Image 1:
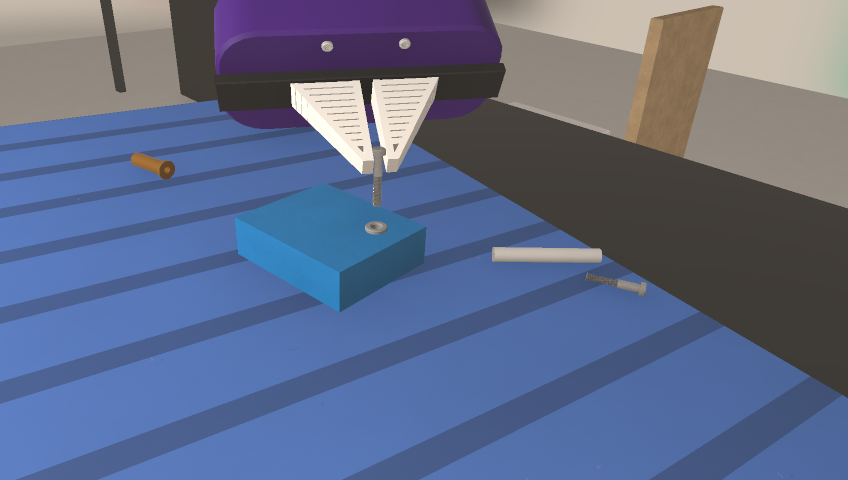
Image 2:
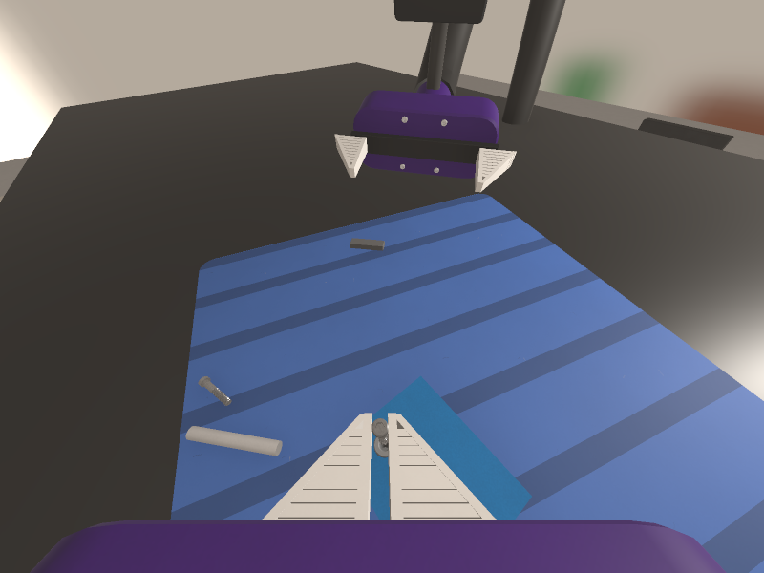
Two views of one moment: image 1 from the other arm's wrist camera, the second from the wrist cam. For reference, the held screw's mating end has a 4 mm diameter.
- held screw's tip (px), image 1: (376, 205)
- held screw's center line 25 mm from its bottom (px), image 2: (380, 427)
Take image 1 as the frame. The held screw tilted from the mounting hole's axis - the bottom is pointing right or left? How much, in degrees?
left, 1°
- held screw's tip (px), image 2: (383, 440)
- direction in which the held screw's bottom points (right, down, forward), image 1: [-0.06, 0.91, 0.42]
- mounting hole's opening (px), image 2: (384, 444)
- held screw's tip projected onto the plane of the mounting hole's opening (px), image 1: (376, 225)
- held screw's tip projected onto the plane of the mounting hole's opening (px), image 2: (384, 445)
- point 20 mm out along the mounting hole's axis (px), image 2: (382, 432)
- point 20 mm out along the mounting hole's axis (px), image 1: (377, 185)
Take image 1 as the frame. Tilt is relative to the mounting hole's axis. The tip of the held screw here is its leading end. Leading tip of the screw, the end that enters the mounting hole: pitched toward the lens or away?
Toward the lens
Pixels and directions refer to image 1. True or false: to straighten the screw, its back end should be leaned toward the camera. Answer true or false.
true
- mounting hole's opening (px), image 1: (376, 226)
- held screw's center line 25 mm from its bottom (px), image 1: (378, 150)
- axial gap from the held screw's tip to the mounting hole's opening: 10.1 mm
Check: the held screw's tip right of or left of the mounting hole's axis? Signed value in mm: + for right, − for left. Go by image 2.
0.0
